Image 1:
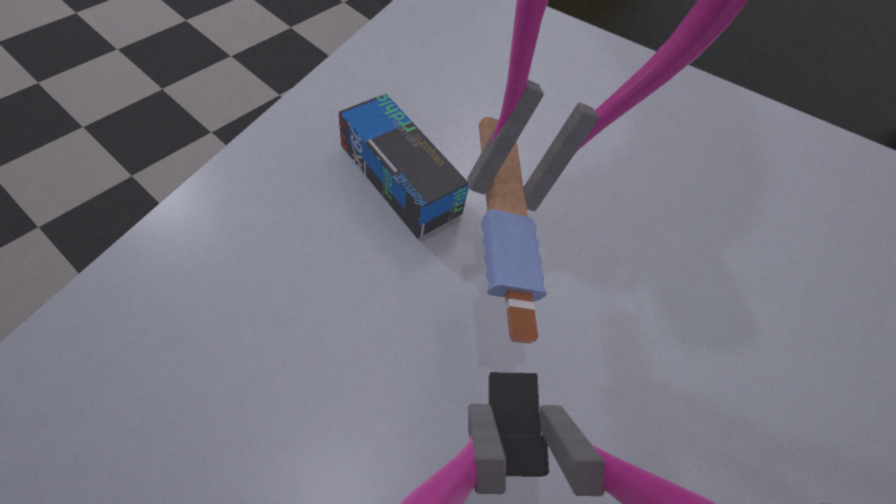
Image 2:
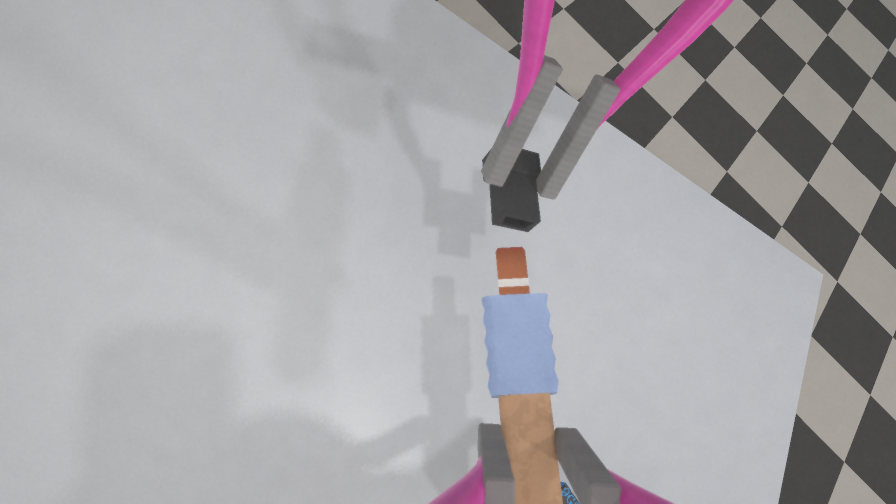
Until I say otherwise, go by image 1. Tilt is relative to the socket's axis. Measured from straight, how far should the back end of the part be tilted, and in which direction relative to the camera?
4°, toward the camera

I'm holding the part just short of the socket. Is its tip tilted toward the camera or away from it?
Toward the camera.

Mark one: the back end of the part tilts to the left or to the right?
left

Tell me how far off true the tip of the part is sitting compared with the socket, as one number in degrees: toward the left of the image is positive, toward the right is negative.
-4°

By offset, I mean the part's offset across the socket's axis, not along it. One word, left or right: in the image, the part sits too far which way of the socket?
right

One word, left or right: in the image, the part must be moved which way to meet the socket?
left

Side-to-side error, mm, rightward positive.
3.8 mm
